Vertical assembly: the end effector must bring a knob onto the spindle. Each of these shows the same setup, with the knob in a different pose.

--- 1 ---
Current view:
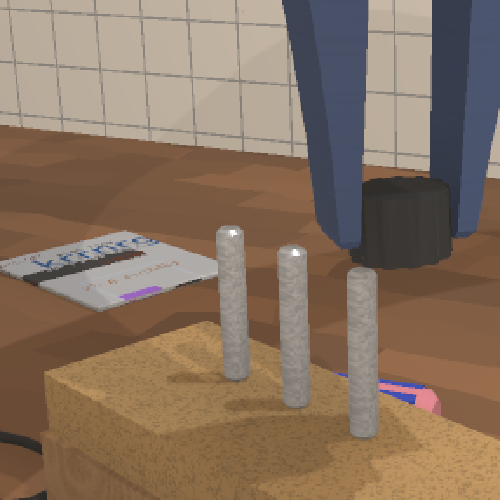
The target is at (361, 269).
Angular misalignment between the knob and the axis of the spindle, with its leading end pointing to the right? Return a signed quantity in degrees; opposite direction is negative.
3

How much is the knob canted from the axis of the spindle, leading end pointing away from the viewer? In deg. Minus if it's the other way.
-1

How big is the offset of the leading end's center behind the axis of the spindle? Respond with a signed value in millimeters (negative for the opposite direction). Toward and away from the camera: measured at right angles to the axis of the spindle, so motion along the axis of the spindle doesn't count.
-19.8

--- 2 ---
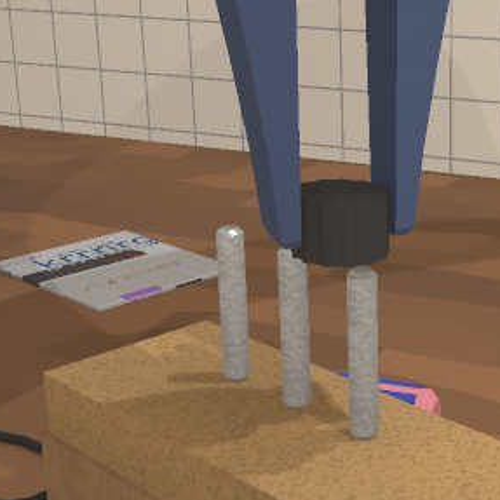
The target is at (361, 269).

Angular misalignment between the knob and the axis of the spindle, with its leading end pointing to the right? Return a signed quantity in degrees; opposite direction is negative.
-2

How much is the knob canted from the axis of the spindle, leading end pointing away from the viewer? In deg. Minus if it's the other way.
-1

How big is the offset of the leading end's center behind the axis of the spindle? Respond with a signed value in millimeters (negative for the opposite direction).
-6.9

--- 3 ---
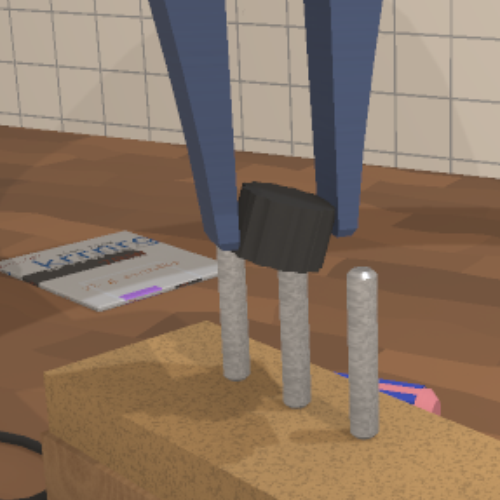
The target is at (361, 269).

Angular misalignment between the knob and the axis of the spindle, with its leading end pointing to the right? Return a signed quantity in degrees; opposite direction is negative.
-16

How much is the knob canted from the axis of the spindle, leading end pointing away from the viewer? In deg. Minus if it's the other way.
-4

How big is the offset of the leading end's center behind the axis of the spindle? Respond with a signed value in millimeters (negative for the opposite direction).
-2.3

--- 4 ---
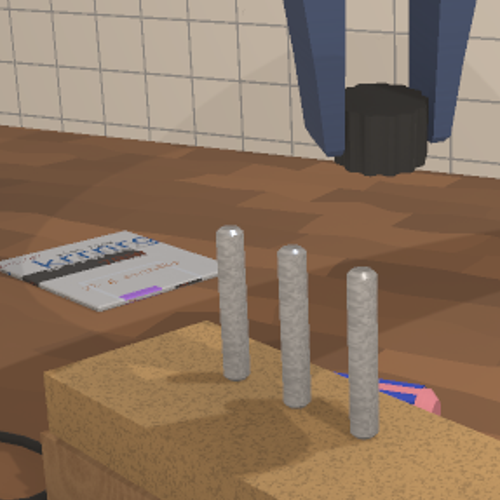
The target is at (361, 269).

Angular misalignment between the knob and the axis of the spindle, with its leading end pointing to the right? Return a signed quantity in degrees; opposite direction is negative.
-1

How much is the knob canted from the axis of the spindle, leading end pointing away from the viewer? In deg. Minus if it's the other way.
11

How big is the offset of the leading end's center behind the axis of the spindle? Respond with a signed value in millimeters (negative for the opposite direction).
8.0

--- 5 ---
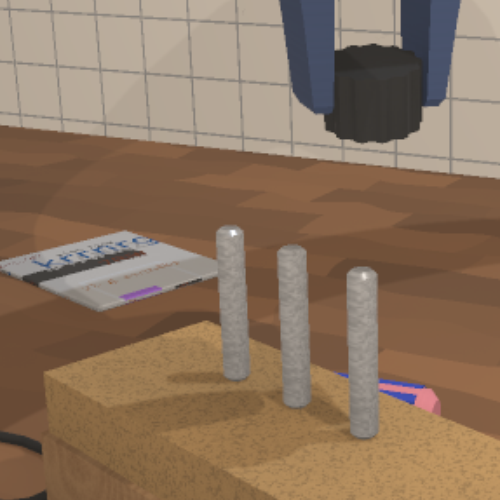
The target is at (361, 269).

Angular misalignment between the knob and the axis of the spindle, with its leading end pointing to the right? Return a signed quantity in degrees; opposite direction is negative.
0

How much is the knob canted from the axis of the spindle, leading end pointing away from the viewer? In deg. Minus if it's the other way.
13

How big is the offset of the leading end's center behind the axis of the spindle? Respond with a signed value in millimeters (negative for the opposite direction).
-0.9

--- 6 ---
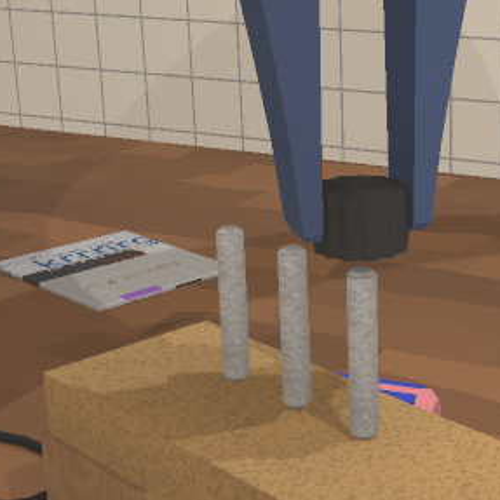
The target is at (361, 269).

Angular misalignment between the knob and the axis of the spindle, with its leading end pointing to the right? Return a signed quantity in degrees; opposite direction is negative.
0

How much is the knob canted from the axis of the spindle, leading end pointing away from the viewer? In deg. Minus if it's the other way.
0

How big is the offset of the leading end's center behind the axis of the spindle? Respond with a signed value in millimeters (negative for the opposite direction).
0.0
